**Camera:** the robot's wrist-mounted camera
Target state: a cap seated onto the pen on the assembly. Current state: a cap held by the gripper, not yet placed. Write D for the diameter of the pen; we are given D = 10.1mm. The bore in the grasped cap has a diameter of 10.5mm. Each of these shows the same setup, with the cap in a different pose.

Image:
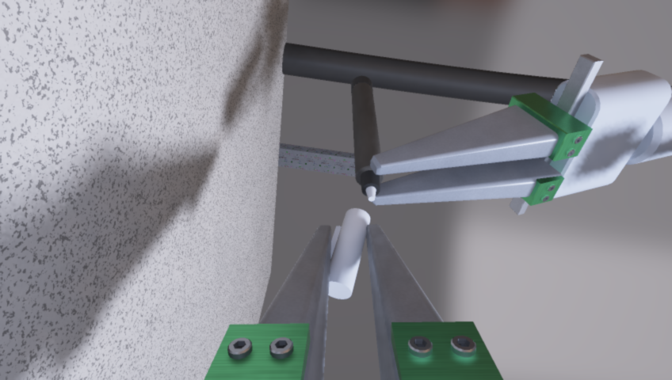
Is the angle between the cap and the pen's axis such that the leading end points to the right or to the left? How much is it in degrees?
Right, 13.8 degrees
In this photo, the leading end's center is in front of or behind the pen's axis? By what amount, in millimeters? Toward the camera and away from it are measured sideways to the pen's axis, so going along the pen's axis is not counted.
Behind, 7.9 mm
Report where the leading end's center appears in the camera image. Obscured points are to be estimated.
x=357, y=216
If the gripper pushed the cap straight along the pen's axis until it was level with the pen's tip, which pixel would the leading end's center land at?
x=357, y=211

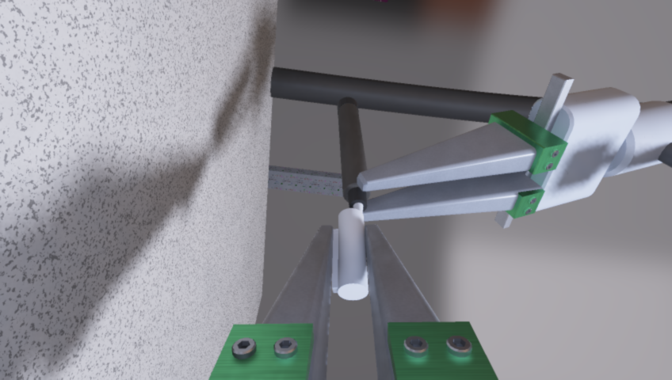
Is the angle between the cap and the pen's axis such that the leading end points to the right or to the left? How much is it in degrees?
Right, 2.3 degrees
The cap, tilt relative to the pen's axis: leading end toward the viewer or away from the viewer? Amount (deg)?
Toward, 3.1 degrees
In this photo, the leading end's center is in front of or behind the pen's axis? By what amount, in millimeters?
0.0 mm
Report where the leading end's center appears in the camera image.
x=350, y=216
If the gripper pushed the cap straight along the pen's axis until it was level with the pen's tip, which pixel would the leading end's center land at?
x=350, y=215

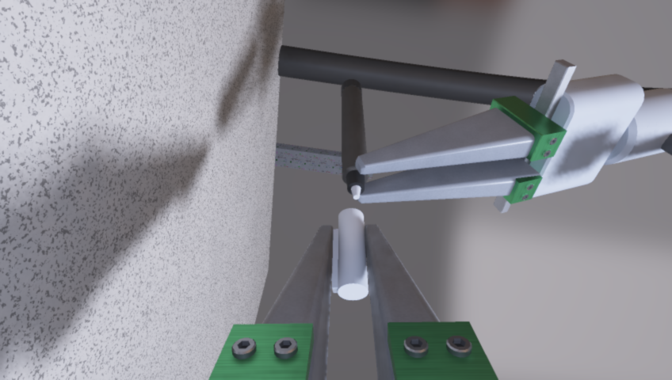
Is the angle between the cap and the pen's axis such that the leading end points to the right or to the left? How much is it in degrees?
0.0 degrees
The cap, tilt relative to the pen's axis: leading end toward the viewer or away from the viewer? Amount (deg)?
0.0 degrees
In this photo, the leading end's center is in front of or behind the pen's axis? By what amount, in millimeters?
Behind, 2.5 mm
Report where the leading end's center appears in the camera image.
x=350, y=216
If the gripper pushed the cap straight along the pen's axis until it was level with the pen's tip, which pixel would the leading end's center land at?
x=350, y=201

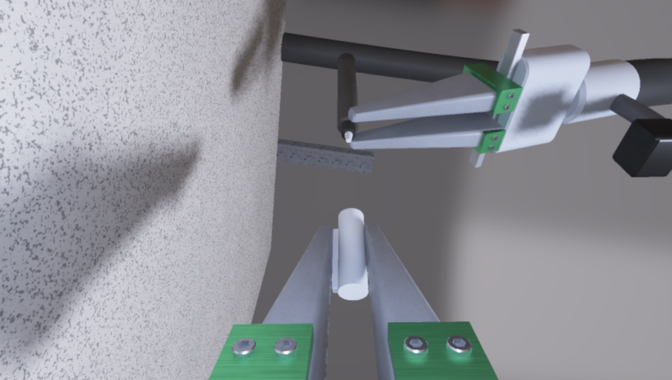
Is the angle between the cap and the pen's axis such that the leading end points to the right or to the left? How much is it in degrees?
0.0 degrees
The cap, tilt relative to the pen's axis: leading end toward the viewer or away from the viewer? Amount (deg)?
0.0 degrees
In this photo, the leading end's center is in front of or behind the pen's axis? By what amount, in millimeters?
0.0 mm
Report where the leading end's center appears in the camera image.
x=350, y=216
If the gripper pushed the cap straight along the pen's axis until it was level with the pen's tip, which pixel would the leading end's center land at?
x=348, y=140

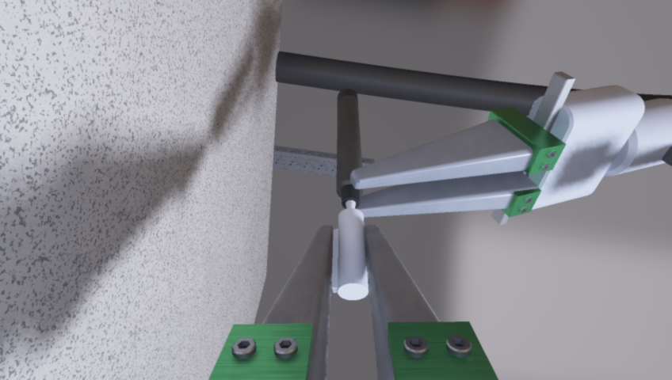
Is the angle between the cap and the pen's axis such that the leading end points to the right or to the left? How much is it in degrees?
0.0 degrees
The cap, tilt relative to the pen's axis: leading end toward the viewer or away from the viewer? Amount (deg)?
Toward, 0.1 degrees
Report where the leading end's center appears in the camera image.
x=350, y=216
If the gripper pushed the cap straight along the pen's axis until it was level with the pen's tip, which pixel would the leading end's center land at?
x=350, y=212
